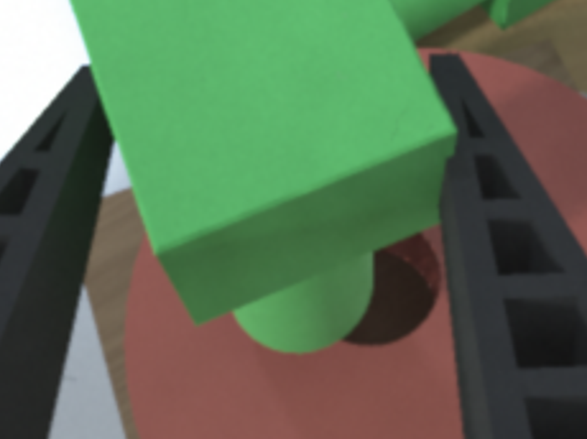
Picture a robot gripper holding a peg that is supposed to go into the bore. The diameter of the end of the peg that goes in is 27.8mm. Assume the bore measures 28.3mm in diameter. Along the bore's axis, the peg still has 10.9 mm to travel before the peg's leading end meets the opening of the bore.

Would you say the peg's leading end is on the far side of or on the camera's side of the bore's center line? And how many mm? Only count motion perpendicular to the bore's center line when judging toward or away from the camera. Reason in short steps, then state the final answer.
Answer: Leading end at [299, 277], bore at [370, 275]
Gap along the axis ≈ 10.9 mm
Pushed straight in, it lands at [302, 296]
Its miss has a component of 15.3 px towards the camera
Scale that way ≈ 4.92 px/mm
Offset = 15.3 / 4.92 = 3.1 mm
Final answer: Camera's side, 3.1 mm
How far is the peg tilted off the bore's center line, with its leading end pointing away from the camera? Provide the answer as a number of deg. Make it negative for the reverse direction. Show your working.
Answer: If it were straight, the peg would be seen about 19° from end-on
It's seen about 16° from end-on
Its tail end leans 19 - 16 = 3° towards the camera, so its leading end points away from the camera
Final answer: 3
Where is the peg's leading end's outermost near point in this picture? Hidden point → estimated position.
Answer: [304, 352]
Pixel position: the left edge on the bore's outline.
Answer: [299, 281]
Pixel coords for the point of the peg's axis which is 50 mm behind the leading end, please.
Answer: [281, 189]
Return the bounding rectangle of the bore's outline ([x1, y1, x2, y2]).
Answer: [299, 208, 441, 346]
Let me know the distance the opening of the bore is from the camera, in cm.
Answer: 24.0 cm
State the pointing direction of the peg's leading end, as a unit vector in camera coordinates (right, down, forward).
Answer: [-0.01, 0.49, 0.87]
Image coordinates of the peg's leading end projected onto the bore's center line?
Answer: [370, 255]
